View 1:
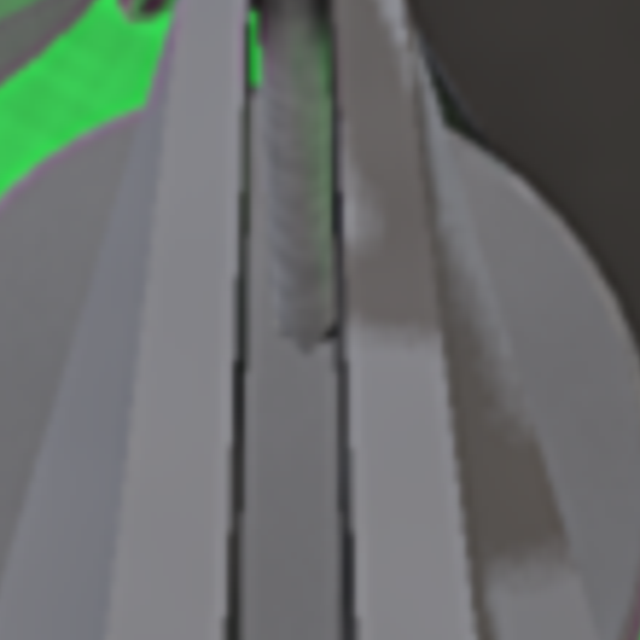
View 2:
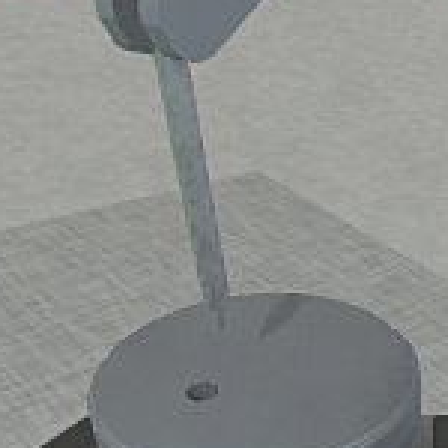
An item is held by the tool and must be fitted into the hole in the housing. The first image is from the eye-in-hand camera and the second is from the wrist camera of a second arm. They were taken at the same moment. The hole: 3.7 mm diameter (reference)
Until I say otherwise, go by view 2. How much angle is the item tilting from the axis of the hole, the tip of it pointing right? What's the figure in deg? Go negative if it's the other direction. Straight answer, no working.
1
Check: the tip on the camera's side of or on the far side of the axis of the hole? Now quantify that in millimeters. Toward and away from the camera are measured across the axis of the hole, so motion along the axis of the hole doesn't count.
Far side, 3.1 mm
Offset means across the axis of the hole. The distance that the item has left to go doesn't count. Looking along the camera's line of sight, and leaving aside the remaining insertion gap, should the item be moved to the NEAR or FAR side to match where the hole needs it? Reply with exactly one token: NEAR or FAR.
NEAR
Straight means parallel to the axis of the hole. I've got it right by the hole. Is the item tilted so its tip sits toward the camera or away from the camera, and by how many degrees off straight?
Tip away from the camera, 3°
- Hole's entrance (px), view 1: [310, 308]
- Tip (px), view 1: [307, 351]
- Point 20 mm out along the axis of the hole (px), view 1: [310, 125]
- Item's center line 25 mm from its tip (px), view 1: [295, 77]
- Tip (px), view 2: [222, 327]
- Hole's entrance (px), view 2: [202, 391]
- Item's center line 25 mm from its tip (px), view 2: [179, 102]
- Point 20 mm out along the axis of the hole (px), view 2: [170, 225]
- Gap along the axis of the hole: 6.2 mm
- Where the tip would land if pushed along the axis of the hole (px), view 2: [229, 373]
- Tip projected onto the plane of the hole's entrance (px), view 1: [307, 401]
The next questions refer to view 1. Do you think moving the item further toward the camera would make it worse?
Yes
